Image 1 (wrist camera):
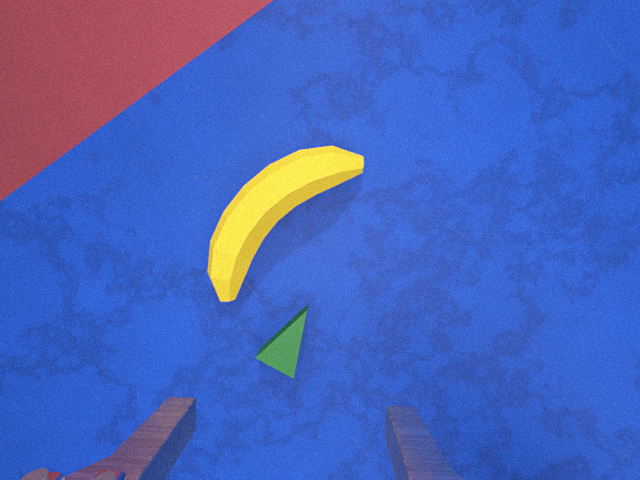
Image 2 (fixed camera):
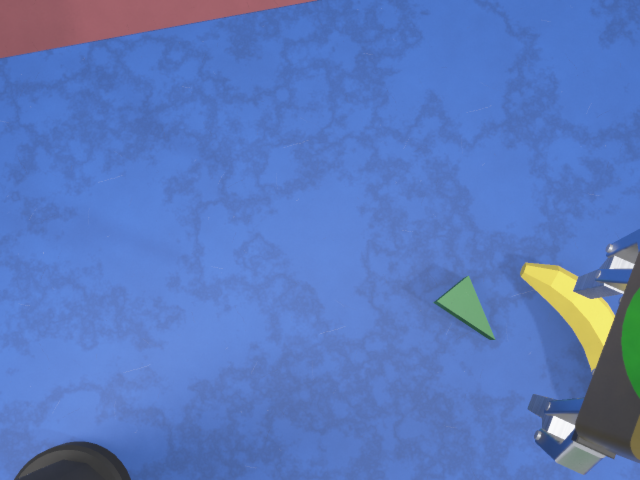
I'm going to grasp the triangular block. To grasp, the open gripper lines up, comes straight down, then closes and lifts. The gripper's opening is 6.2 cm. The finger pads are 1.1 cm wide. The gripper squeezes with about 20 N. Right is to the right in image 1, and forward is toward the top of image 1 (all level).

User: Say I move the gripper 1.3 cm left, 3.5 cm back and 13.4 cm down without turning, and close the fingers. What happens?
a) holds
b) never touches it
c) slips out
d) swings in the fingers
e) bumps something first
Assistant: a
